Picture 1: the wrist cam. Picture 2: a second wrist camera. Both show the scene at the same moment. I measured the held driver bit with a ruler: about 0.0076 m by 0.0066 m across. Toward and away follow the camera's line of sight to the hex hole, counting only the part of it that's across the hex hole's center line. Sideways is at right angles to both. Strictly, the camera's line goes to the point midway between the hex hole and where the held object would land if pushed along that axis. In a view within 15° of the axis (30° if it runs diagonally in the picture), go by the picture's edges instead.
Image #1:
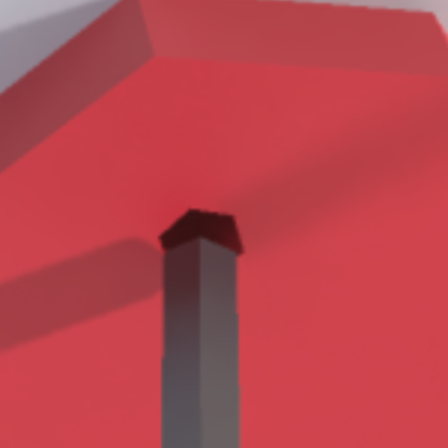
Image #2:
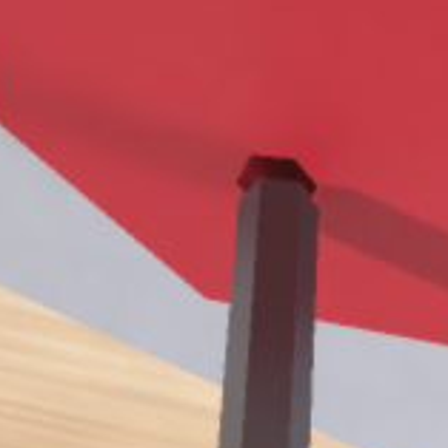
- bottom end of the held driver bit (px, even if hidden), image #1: (200, 264)
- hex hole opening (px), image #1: (200, 245)
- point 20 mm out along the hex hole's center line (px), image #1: (241, 391)
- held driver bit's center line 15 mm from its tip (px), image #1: (200, 391)
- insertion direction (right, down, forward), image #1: [-0.21, -0.77, 0.61]
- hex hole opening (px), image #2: (278, 186)
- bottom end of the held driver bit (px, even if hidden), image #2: (279, 202)
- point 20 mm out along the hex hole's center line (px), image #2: (221, 333)
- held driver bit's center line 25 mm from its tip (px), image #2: (267, 399)
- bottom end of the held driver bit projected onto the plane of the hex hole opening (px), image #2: (285, 187)
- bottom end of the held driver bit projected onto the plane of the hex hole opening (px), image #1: (195, 249)
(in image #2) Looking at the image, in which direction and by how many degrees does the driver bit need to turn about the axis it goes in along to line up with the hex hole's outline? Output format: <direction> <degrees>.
counterclockwise 13
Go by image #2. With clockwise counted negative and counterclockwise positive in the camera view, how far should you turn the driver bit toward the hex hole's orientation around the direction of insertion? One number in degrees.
+13°
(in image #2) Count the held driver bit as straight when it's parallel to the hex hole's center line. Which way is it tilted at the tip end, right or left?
left
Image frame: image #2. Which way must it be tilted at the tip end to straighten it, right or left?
right
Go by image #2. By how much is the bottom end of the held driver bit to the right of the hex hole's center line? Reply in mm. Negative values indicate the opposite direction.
+0.6
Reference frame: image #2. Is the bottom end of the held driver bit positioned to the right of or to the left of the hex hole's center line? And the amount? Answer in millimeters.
right, 0.6 mm
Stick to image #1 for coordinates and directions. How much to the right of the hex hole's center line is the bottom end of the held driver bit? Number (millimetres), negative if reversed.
-0.5
